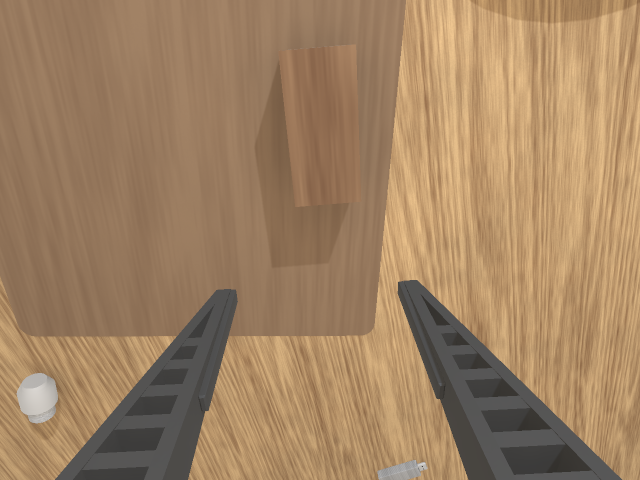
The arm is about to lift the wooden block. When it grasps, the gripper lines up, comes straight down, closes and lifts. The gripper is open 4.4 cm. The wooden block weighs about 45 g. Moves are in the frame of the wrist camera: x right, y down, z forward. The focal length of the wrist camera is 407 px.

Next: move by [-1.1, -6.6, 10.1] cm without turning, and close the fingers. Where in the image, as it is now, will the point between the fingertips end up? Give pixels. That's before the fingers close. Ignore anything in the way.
[297, 140]

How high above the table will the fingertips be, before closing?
1.8 cm

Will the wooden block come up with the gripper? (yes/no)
no

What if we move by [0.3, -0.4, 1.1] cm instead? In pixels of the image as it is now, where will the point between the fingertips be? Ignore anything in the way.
[328, 271]

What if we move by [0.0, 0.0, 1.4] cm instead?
[317, 285]

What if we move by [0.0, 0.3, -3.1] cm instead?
[316, 324]

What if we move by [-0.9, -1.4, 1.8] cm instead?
[290, 239]

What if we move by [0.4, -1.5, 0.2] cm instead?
[332, 237]

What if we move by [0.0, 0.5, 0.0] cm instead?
[317, 310]

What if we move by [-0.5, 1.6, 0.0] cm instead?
[297, 350]

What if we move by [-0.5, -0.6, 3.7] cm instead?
[304, 262]
